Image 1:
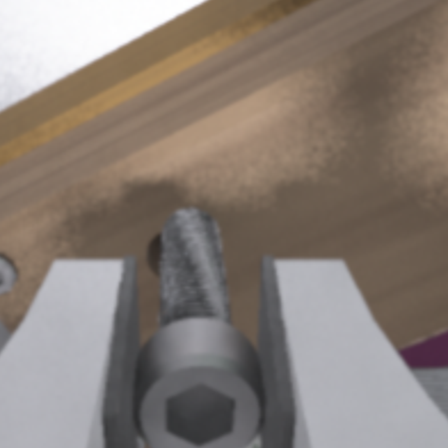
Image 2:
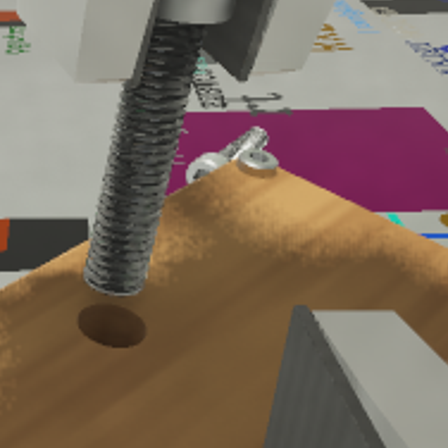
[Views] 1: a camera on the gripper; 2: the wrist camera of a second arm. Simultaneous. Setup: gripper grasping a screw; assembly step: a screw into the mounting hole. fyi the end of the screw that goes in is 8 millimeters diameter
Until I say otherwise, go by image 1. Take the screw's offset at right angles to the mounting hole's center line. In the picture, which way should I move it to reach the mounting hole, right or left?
left
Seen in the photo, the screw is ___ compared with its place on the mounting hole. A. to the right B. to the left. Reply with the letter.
A
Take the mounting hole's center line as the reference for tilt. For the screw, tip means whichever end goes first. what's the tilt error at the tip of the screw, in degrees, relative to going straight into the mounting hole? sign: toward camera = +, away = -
-5°
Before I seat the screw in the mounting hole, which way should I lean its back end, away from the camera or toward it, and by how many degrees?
Away from the camera, by 5 degrees.
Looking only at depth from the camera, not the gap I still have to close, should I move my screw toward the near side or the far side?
Toward the far side.
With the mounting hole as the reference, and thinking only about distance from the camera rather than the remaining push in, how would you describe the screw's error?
Closer to the camera than the target
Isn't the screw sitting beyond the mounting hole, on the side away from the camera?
No
